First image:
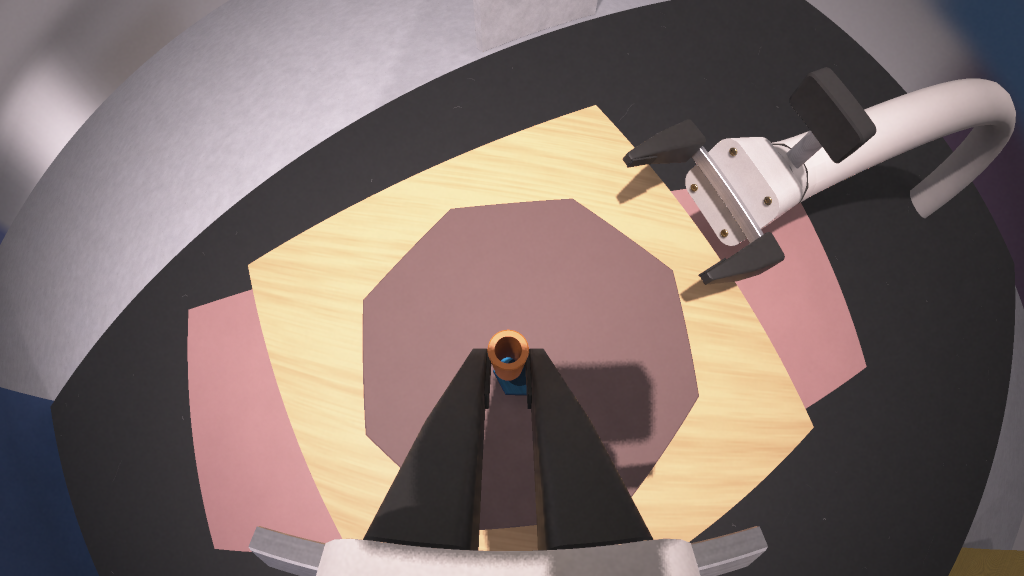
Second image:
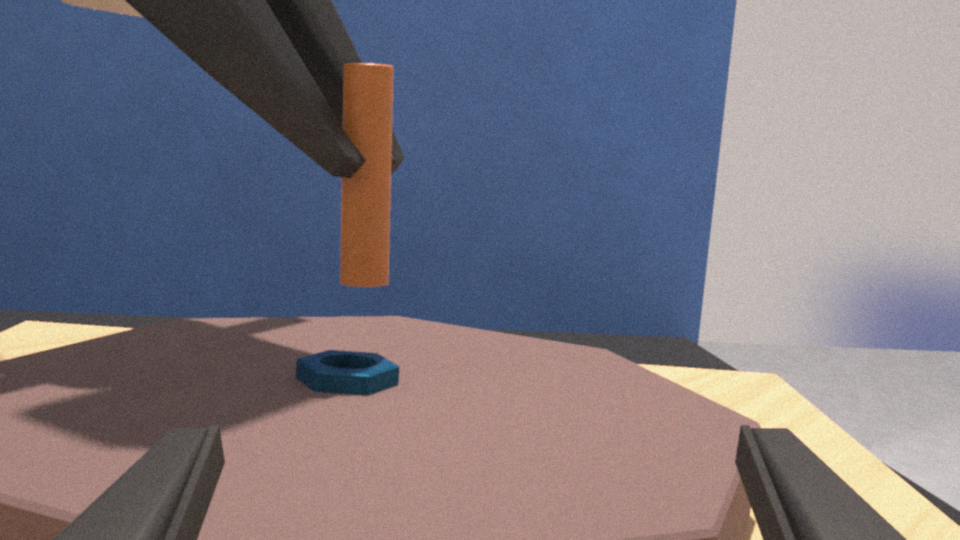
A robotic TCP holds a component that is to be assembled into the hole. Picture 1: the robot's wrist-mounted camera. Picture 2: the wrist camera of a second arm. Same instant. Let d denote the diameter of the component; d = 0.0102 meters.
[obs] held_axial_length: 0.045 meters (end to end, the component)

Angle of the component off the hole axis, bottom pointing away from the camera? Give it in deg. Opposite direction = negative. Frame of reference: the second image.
-1
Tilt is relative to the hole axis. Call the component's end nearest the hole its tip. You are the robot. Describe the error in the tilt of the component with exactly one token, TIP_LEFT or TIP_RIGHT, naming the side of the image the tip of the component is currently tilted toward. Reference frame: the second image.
TIP_RIGHT
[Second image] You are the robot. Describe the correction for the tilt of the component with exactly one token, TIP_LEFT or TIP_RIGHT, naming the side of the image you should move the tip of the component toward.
TIP_LEFT
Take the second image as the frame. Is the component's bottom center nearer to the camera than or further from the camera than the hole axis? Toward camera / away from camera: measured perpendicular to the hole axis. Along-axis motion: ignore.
Further
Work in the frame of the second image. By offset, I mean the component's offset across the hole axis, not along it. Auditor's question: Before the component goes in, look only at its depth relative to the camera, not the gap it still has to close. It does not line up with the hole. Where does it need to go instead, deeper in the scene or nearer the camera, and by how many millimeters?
Nearer the camera, 3.9 mm
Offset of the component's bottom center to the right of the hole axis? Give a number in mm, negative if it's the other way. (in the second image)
2.4
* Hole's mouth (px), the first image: (519, 371)
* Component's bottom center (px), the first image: (508, 366)
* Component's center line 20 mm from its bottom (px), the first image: (508, 360)
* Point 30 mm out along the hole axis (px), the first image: (522, 360)
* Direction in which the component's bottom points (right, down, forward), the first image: [0.00, 0.30, 0.95]
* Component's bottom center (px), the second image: (364, 283)
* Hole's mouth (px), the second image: (348, 361)
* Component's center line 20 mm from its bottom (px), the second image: (366, 188)
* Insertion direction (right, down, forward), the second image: [-0.08, 0.99, 0.15]
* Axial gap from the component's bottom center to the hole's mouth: 16.1 mm
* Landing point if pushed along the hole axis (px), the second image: (360, 357)
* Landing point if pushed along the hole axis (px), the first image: (508, 372)
